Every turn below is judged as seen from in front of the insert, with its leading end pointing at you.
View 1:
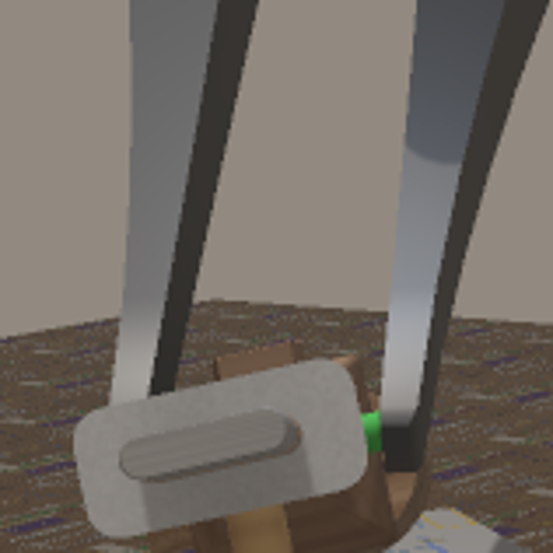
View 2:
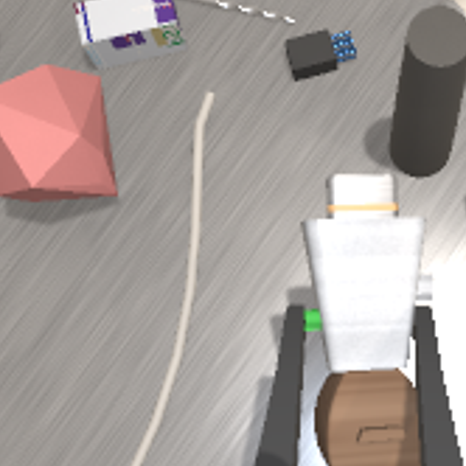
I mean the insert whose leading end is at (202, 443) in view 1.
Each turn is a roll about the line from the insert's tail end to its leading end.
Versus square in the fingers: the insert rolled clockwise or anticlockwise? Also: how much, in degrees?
anticlockwise, 11 deg
